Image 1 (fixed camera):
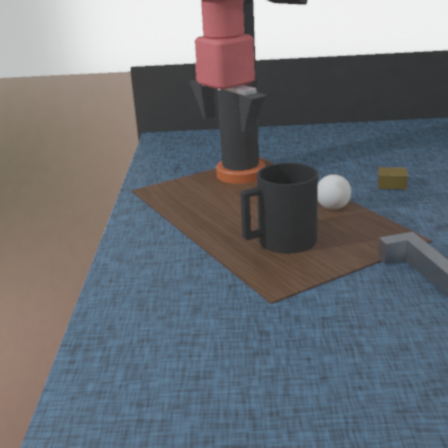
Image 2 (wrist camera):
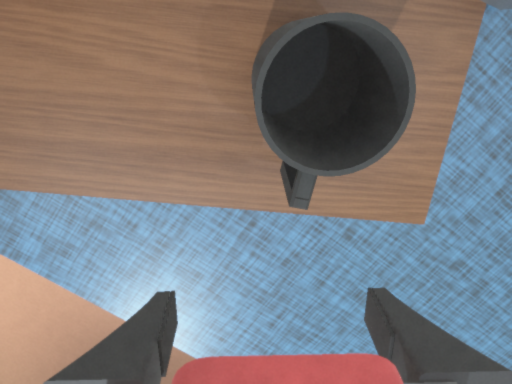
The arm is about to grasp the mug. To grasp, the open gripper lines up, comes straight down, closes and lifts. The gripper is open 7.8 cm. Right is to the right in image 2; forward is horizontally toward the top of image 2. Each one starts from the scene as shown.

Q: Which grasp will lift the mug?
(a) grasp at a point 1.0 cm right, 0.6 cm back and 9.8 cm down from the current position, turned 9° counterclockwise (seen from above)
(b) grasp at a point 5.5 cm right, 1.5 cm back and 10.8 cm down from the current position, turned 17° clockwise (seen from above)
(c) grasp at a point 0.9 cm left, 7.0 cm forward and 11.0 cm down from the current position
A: (c)

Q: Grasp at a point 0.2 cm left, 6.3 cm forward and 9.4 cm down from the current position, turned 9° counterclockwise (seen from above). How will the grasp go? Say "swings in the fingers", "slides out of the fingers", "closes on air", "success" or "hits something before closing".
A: success

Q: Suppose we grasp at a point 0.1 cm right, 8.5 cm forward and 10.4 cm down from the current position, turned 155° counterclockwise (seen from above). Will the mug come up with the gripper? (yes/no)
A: yes

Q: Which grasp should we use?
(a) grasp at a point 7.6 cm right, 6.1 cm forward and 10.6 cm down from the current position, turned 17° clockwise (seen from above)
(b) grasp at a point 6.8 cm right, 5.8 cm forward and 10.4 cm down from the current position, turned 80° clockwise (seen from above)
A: (a)

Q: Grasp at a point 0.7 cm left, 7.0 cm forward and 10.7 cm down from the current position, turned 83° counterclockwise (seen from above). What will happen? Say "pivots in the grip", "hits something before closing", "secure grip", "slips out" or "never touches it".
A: slips out

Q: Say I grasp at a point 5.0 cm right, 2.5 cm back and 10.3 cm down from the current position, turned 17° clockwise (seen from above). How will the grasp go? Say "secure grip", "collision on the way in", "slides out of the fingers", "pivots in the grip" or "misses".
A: misses
